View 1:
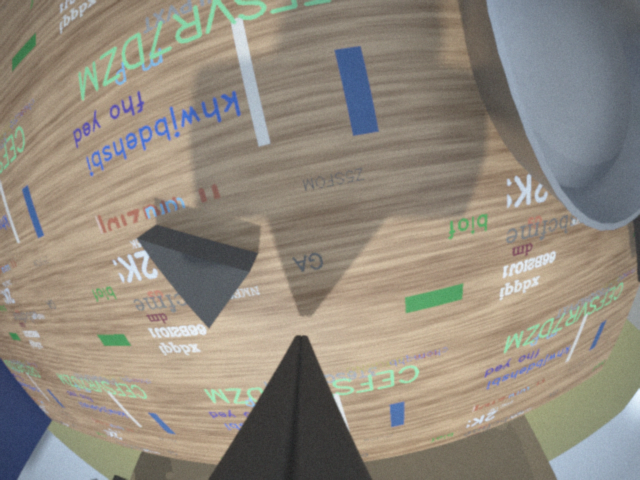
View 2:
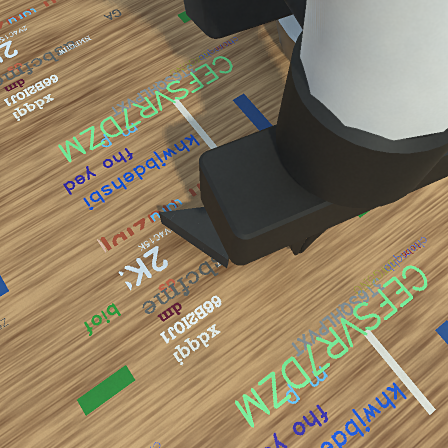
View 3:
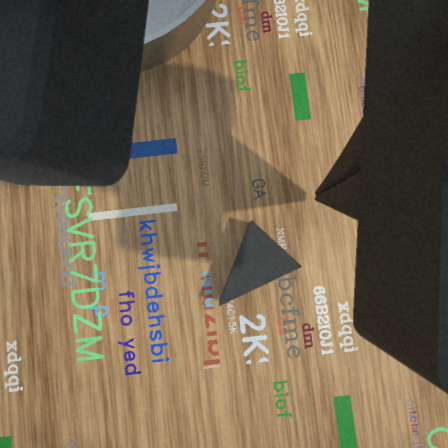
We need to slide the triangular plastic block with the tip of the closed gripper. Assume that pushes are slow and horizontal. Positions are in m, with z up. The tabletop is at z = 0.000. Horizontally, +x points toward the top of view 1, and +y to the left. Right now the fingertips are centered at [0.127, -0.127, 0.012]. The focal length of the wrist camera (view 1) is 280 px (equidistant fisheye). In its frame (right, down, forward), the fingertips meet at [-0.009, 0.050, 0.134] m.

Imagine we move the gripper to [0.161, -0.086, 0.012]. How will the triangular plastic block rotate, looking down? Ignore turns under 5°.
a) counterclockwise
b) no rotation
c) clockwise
b
